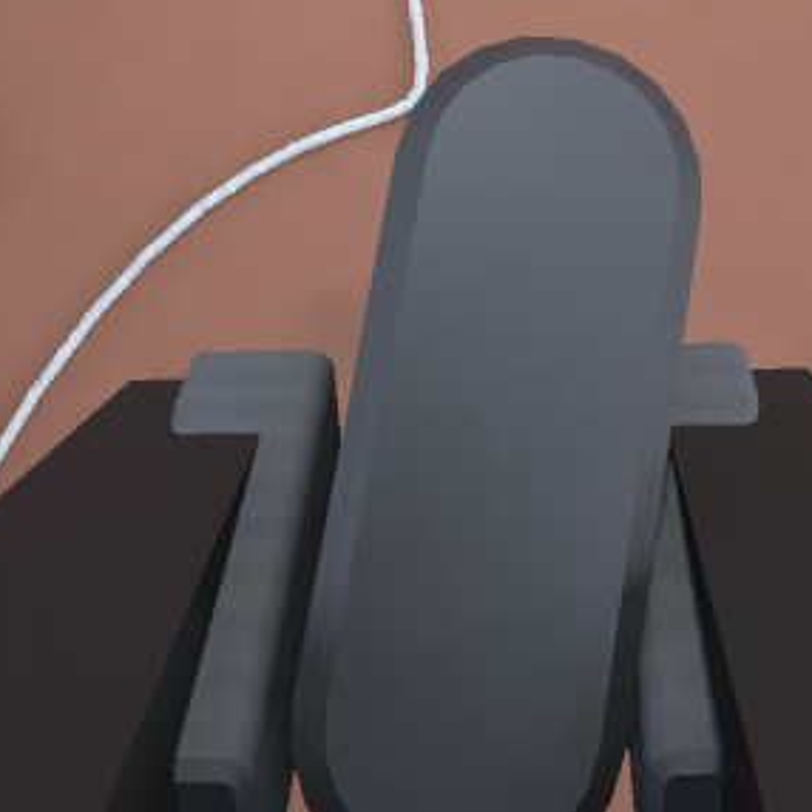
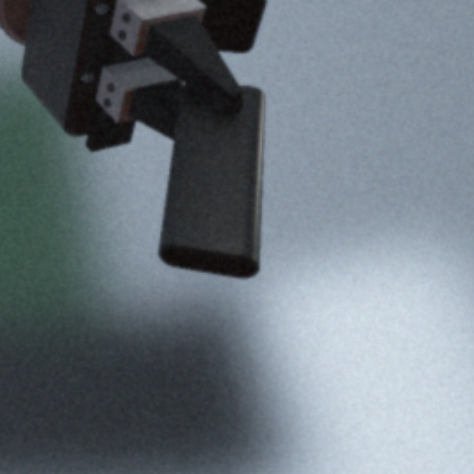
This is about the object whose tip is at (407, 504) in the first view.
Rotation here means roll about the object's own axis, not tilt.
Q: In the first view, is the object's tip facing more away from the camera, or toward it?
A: away
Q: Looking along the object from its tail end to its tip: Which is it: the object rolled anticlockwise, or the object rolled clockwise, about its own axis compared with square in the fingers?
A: clockwise
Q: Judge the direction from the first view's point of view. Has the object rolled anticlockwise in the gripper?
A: no
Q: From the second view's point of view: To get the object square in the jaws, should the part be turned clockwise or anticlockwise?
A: clockwise
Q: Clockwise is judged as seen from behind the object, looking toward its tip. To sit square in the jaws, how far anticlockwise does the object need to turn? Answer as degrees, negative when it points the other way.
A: 10
